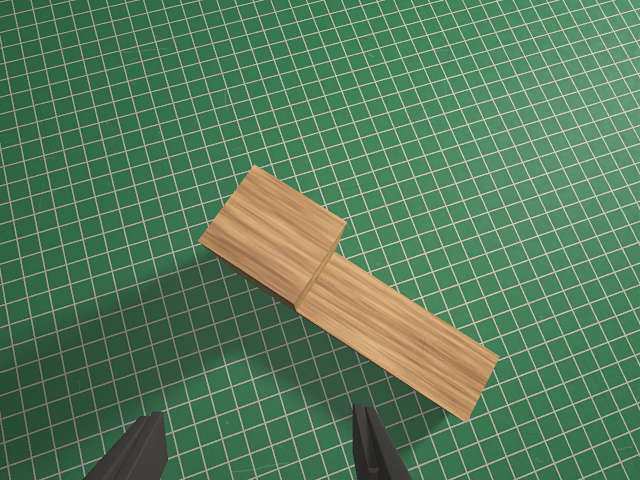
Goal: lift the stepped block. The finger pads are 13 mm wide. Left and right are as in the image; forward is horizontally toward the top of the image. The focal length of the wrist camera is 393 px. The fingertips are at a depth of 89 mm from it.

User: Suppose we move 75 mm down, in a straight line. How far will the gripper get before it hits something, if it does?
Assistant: All the way

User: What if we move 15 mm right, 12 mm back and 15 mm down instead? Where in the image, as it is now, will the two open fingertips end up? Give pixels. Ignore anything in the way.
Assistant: [242, 469] and [403, 461]

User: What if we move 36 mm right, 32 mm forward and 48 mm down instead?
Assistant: [317, 304] and [430, 301]

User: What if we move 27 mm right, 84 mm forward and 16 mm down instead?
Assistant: [295, 131] and [426, 131]

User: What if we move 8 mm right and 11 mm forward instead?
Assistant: [206, 382] and [385, 375]

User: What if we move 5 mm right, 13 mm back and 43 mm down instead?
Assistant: [224, 444] and [352, 438]

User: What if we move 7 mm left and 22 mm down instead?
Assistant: [168, 414] and [318, 408]
